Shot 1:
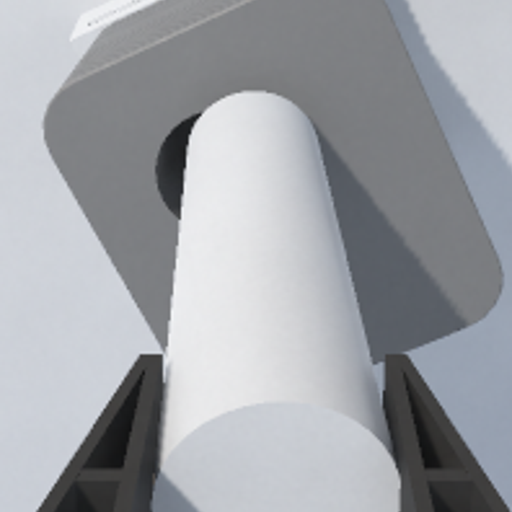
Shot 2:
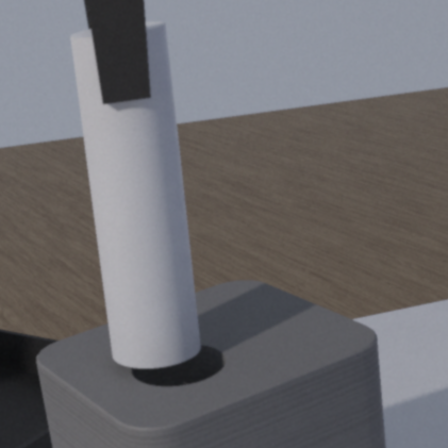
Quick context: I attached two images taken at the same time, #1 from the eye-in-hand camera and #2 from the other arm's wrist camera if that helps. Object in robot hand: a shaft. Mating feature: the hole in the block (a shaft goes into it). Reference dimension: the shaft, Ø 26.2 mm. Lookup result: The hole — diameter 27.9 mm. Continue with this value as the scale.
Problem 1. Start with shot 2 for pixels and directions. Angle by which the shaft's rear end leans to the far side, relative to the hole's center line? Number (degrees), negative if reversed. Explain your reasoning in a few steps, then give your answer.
Leading end at x=156, y=350
50 mm back along its center line: x=136, y=187
If it were straight, that would be at x=132, y=190
The difference has a component of 2.4 px to the far side
At about 1.0 px/mm, that's 2.4 / 1.0 = 2.4 mm
Its rear end leans asin(2.4 / 50) = 3° that way, so its leading end points to the near side
=> 3
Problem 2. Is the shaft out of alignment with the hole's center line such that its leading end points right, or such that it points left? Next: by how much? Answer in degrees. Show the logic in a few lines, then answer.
Leading end at x=156, y=350
50 mm back along its center line: x=136, y=187
If it were straight, that would be at x=132, y=190
The difference has a component of 4.9 px right
At about 3.54 px/mm, that's 4.9 / 3.54 = 1.4 mm
Its rear end leans asin(1.4 / 50) = 2° that way, so its leading end points left
=> 2° left
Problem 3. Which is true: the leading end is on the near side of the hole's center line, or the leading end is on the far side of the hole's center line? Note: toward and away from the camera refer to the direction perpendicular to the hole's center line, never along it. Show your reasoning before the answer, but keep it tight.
Shot 2: leading end at x=156, y=350, hole at x=178, y=364
Shot 1: leading end at x=253, y=153, hole at x=223, y=173
Let g be the gap along the axis, d the offset away from shot 2's camera, and s the offset to the right in shot 2
s ≈ -5.8 mm
In shot 2 it looks 5.0 mm out along the axis: 0.9 g + 0.43 d = 5.0
In shot 1 it looks 5.3 mm across the axis (right is positive): 1.0 d + 0.09 s = 5.3
Solving: g = 2.8 mm, d = 5.8 mm
=> far side
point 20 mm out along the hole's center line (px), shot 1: x=218, y=215
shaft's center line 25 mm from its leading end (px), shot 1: x=257, y=209
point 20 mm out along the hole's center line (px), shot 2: x=169, y=301
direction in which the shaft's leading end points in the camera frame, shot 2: [0.13, 0.95, 0.29]
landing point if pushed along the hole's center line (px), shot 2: x=157, y=359
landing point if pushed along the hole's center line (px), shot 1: x=253, y=148
